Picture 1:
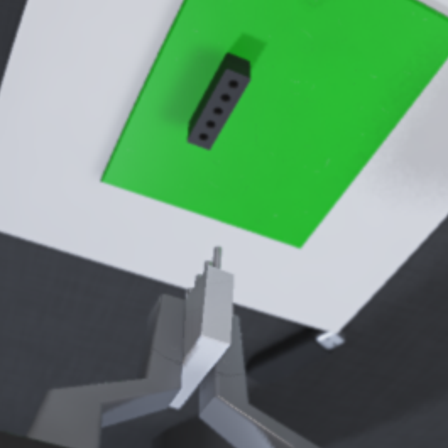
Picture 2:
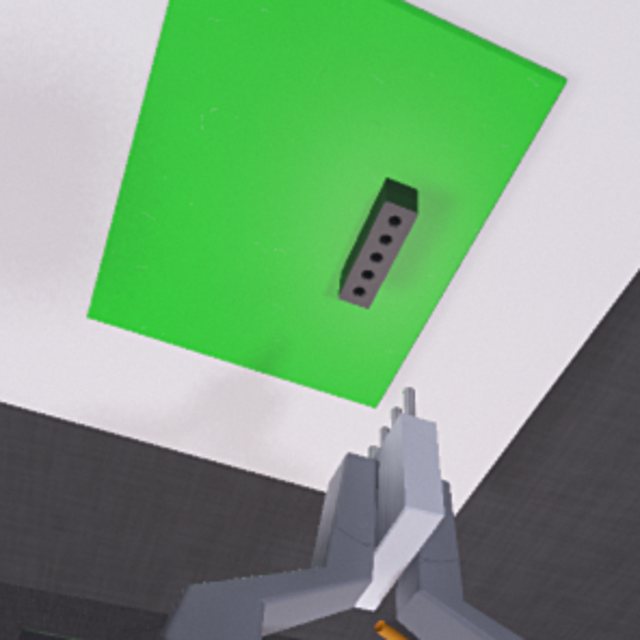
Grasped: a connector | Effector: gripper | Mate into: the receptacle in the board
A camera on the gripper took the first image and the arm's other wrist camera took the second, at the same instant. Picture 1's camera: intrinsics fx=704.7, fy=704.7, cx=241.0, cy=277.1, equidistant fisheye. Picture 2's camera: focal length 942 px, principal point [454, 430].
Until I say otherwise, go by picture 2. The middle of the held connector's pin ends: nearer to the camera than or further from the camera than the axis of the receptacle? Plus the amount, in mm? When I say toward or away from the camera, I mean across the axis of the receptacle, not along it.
Nearer, 5.6 mm
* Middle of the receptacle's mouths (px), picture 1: [217, 111]
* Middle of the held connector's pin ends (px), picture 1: [199, 277]
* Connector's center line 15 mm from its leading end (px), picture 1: [194, 327]
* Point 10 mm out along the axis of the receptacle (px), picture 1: [217, 132]
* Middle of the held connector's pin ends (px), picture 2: [384, 430]
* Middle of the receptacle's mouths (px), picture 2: [376, 258]
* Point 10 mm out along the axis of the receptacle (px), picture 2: [375, 285]
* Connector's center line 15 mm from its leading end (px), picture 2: [387, 498]
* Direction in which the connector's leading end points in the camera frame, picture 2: [-0.07, -0.73, 0.68]
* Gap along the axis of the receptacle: 57.9 mm
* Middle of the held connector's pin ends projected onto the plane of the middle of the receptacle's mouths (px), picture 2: [390, 237]
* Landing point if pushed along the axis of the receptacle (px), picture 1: [206, 126]
